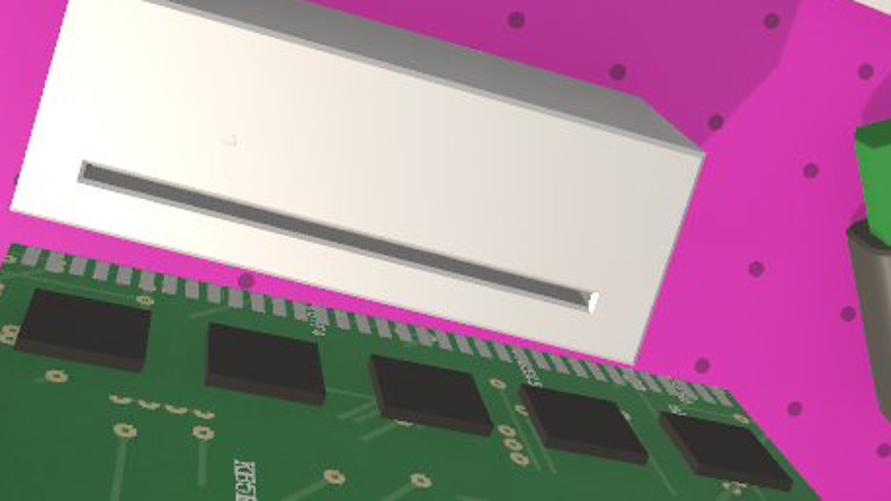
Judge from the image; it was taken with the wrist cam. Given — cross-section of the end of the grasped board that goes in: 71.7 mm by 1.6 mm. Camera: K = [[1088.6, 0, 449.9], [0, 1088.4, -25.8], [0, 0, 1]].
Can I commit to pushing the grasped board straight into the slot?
Not yet. Tilt the grasped board's tail end 4.9 degrees left, pivoting on its leading end. Shift the grasped board 4.5 mm left and 7.9 mm to the far side. Then slide it straight in.
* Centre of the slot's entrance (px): (346,239)
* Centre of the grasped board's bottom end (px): (396,328)
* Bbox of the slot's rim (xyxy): [89, 165, 587, 307]
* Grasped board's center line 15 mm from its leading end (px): (424,413)
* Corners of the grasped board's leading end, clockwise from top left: (29,245), (713,385), (708,400), (24,261)
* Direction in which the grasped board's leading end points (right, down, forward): [-0.20, -0.15, 0.97]
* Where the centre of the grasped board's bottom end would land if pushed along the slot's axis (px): (373,180)
